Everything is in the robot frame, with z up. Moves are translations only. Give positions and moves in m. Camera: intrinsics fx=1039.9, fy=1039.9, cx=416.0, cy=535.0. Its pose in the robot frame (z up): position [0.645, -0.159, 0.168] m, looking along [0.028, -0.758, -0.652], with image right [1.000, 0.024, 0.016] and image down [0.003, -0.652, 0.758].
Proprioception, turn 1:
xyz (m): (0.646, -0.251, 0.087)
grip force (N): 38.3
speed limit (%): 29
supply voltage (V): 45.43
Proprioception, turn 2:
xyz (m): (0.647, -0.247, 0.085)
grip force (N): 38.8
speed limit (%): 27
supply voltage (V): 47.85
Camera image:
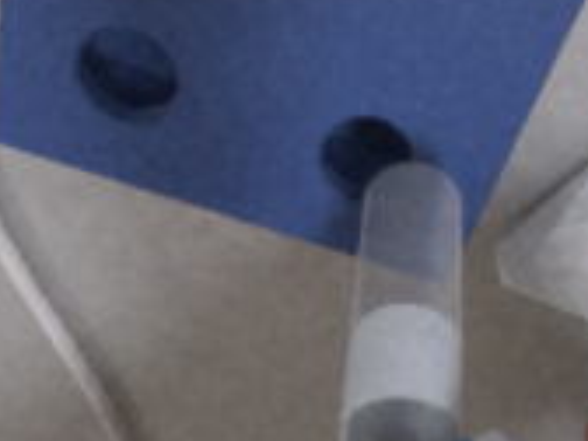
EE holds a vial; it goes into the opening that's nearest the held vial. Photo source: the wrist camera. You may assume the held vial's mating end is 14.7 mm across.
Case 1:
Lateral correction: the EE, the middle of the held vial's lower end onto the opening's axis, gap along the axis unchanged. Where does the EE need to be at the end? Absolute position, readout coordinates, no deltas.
(0.640, -0.252, 0.085)
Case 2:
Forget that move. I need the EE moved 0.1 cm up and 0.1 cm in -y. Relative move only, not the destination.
(0.000, -0.001, 0.001)
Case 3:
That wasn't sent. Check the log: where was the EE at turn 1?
(0.646, -0.251, 0.087)
